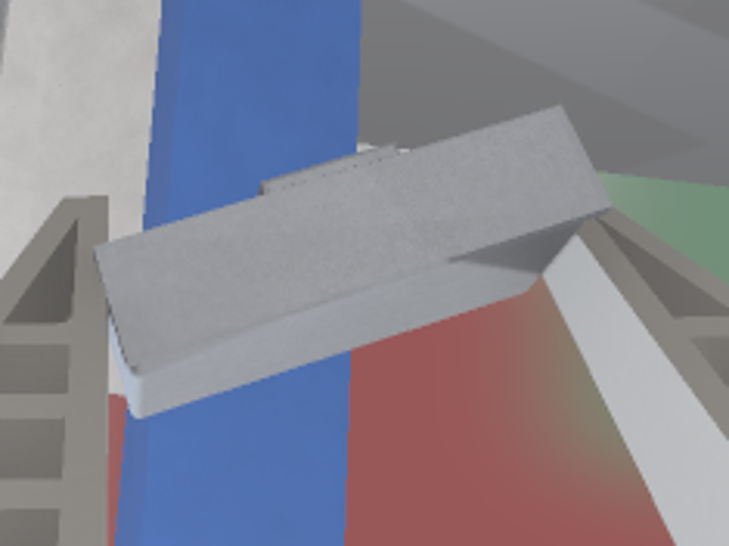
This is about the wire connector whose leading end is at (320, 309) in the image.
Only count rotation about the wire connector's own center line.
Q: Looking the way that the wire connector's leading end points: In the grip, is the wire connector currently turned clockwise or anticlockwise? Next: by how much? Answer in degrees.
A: anticlockwise, 16°
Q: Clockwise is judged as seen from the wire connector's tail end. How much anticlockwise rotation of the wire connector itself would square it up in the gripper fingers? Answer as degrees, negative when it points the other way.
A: -16
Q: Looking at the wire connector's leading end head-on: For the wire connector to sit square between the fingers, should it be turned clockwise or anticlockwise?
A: anticlockwise
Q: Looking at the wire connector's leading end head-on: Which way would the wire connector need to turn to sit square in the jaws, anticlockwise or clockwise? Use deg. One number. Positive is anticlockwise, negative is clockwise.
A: 16
